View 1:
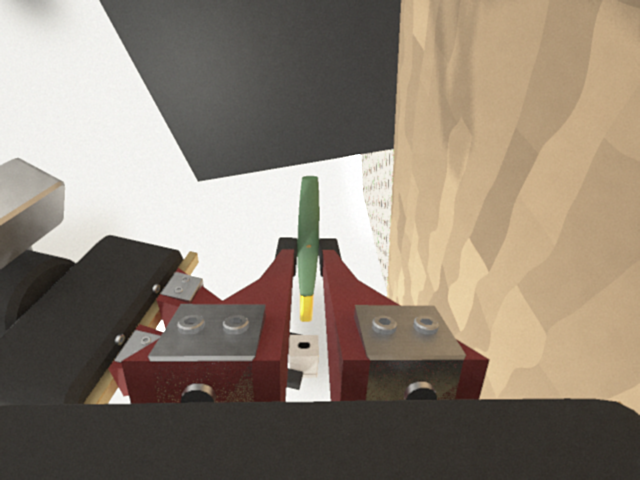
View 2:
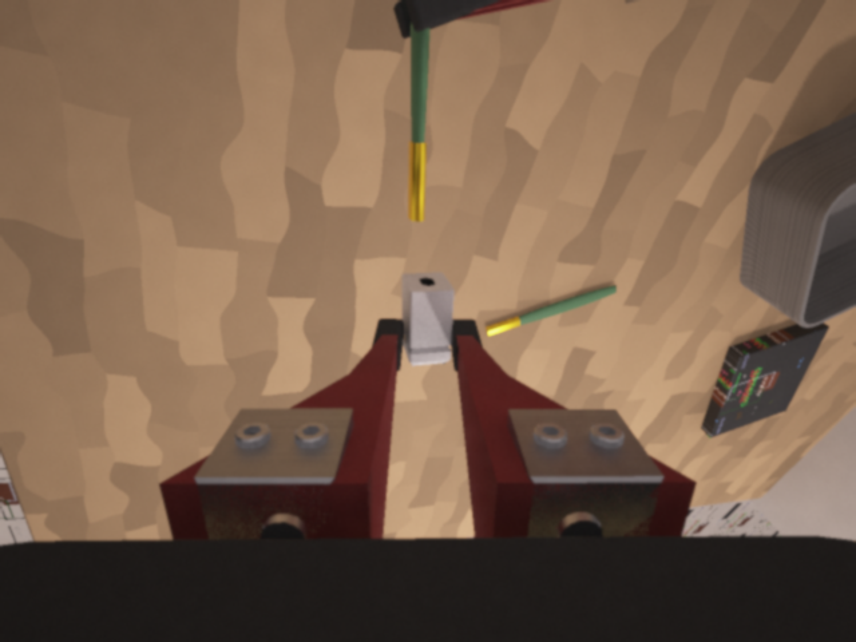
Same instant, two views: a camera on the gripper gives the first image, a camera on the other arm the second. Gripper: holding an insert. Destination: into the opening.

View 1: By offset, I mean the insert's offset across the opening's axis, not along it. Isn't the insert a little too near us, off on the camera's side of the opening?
No
